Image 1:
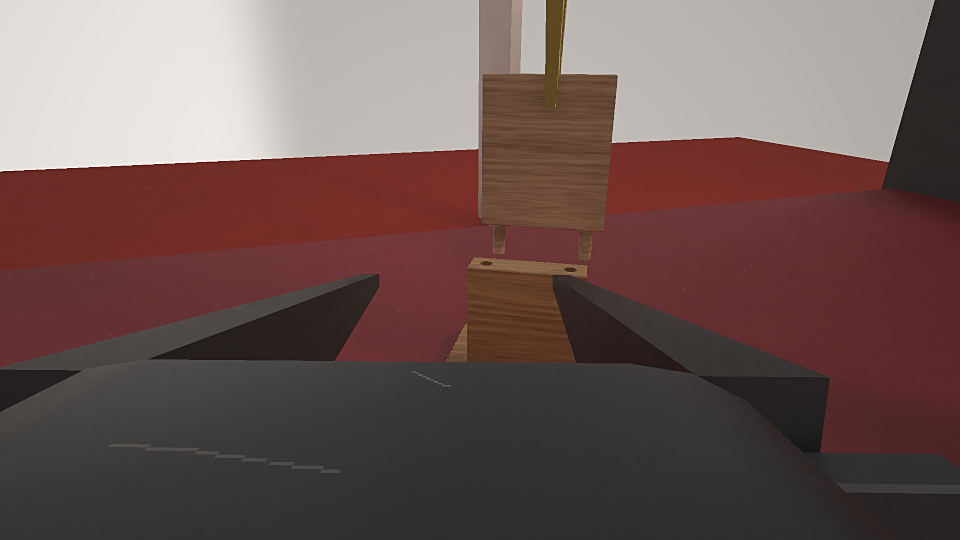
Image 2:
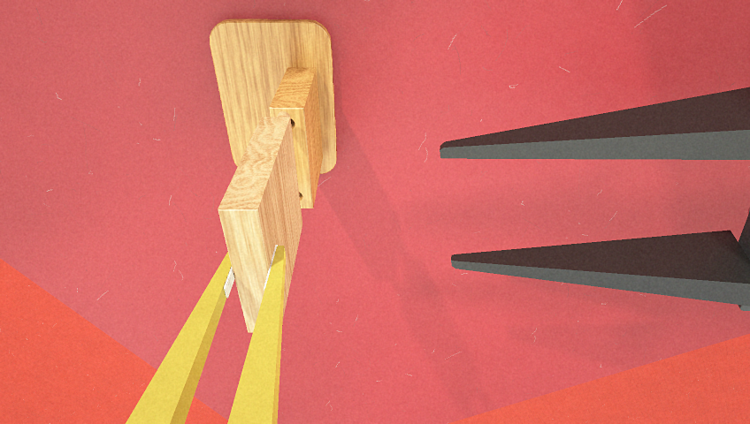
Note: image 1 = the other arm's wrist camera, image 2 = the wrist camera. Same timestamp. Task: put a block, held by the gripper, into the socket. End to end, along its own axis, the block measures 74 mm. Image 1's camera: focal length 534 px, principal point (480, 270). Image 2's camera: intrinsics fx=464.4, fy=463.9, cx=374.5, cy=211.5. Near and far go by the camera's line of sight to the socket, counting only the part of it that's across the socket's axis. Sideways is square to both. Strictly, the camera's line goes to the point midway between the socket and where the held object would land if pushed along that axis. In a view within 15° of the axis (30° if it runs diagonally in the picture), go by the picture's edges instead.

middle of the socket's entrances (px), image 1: (527, 266)
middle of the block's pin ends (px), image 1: (540, 256)
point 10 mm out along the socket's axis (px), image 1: (528, 244)
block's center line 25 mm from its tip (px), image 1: (543, 200)
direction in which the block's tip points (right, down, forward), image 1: [-0.01, 0.93, 0.36]
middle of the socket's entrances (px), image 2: (292, 162)
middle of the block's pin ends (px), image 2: (289, 156)
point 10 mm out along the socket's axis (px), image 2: (289, 173)
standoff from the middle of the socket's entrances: 5.0 mm
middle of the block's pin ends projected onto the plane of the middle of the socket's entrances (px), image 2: (290, 151)
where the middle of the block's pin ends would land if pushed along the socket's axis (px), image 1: (540, 267)
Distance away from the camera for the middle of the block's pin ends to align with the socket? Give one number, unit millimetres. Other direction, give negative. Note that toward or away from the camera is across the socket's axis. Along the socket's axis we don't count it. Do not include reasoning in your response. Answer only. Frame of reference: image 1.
0.2
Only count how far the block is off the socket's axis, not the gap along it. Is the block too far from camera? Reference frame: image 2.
No
